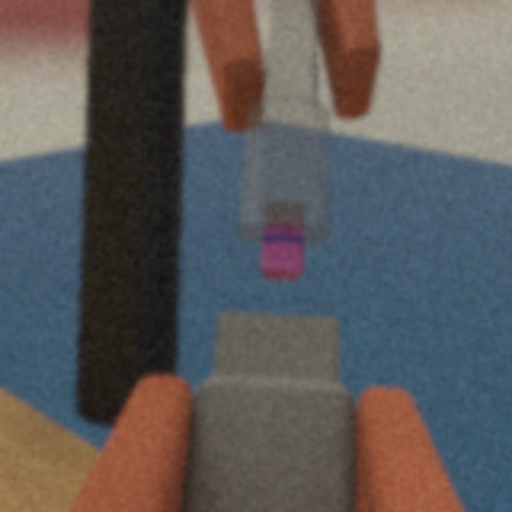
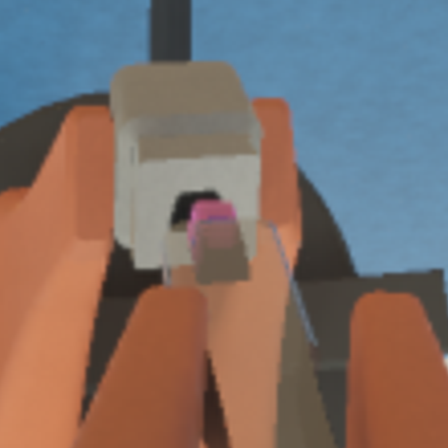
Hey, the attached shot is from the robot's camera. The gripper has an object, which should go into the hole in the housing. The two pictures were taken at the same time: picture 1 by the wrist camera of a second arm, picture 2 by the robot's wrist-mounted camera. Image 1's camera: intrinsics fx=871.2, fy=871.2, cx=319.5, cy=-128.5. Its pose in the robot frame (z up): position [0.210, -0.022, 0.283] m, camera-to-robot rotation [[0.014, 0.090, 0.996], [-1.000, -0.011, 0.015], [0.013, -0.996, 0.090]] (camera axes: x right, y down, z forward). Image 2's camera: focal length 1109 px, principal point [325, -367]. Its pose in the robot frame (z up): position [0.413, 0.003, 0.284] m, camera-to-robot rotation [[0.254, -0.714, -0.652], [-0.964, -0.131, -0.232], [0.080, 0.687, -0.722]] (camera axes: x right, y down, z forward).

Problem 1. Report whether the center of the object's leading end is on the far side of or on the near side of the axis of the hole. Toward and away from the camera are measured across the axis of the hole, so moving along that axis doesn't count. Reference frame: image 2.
near side
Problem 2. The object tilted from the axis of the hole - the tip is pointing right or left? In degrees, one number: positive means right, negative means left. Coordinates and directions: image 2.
1
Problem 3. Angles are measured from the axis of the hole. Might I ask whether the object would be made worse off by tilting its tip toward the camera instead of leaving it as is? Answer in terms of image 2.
Yes
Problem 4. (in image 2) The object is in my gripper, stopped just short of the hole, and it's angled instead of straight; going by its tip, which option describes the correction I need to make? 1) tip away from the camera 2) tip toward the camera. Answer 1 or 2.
1
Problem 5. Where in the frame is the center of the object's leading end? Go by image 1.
[281, 274]
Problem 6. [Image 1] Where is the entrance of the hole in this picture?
[277, 337]
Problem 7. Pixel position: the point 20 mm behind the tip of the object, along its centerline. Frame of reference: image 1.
[289, 114]
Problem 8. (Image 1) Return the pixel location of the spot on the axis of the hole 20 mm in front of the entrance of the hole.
[286, 160]
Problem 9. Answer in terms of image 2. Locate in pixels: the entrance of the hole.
[197, 211]
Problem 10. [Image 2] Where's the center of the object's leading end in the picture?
[212, 216]
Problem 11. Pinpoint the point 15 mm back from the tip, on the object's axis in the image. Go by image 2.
[238, 320]
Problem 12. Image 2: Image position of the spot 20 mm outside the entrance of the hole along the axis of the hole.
[230, 330]
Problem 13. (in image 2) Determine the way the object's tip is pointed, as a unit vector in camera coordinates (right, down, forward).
[-0.23, -0.01, 0.97]
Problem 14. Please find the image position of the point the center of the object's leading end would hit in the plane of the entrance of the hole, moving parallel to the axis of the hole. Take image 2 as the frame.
[201, 178]
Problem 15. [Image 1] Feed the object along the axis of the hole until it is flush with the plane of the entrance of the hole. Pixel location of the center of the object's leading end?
[277, 351]
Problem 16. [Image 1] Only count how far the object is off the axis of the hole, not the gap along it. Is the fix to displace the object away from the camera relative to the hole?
No
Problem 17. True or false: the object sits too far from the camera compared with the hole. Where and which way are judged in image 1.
True
